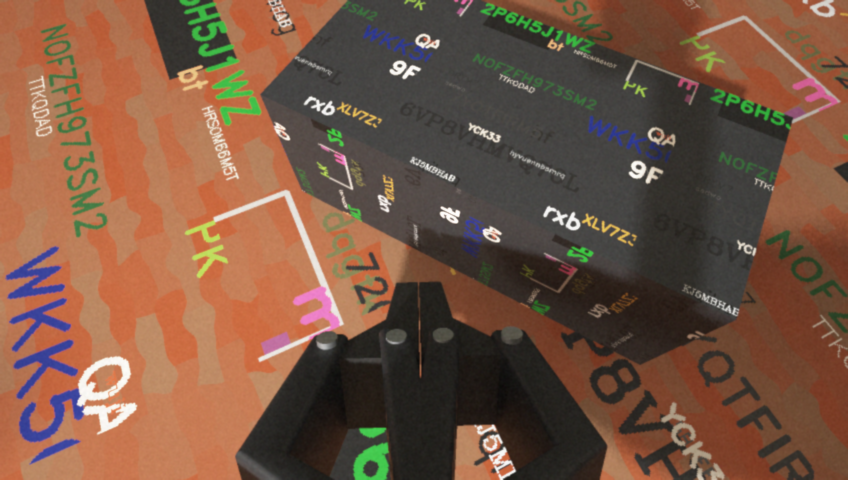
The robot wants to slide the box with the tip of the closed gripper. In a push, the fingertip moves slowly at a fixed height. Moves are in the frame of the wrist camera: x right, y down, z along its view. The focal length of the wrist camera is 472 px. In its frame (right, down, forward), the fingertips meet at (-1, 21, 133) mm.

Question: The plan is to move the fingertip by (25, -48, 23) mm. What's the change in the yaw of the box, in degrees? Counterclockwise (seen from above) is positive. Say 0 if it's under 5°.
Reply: 0
